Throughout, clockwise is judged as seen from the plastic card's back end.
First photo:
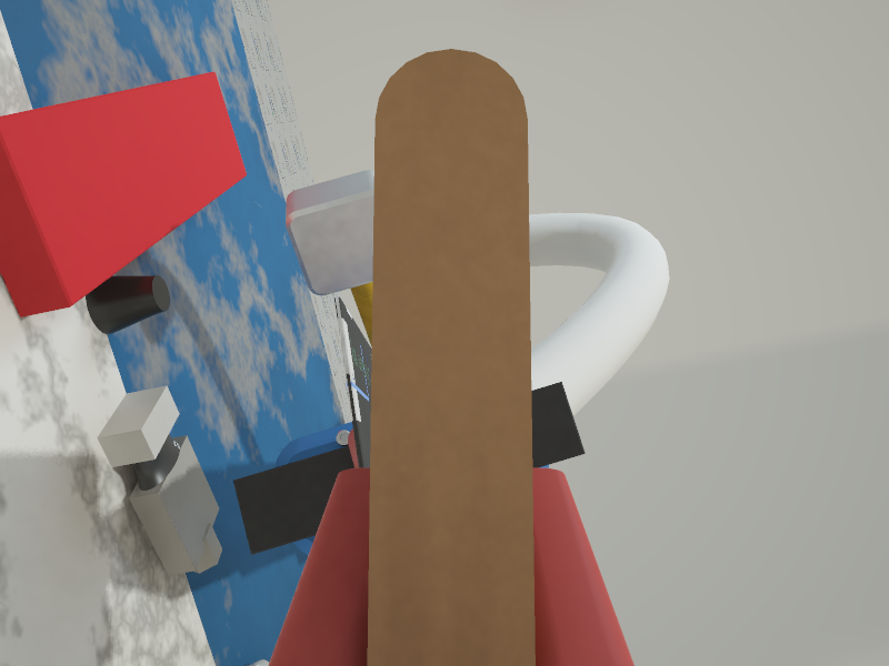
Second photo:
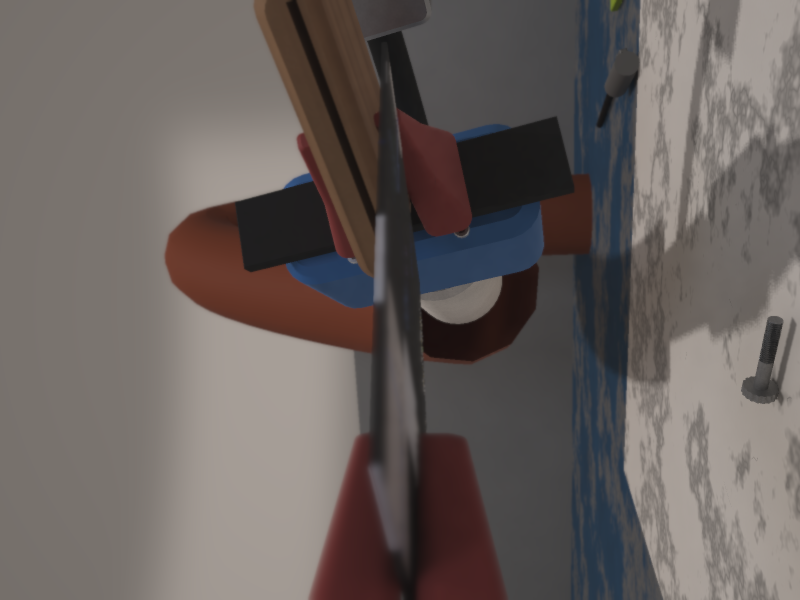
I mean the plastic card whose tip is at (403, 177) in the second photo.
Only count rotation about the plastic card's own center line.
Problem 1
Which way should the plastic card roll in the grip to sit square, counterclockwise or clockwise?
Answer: Clockwise

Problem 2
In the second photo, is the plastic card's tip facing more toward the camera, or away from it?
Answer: Away
